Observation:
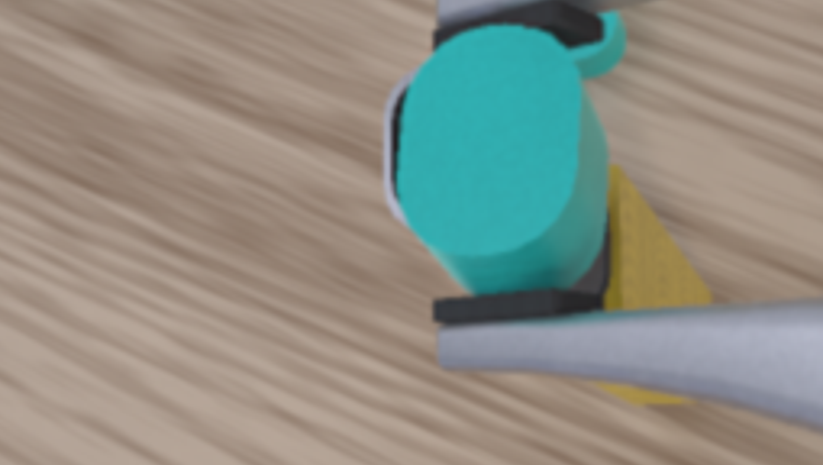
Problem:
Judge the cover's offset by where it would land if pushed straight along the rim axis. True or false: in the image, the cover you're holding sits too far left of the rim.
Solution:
False
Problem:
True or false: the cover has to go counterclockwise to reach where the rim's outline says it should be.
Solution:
True.
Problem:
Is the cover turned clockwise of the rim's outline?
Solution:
Yes.
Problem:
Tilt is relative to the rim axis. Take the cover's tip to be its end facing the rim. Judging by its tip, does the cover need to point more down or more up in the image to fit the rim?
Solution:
up
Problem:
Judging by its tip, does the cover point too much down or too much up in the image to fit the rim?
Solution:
down
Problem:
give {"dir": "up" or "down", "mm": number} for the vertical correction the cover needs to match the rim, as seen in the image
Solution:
{"dir": "up", "mm": 7}
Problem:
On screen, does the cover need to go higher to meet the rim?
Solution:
Yes
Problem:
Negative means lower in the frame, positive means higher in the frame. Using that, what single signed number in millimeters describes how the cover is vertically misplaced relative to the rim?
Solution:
-7 mm
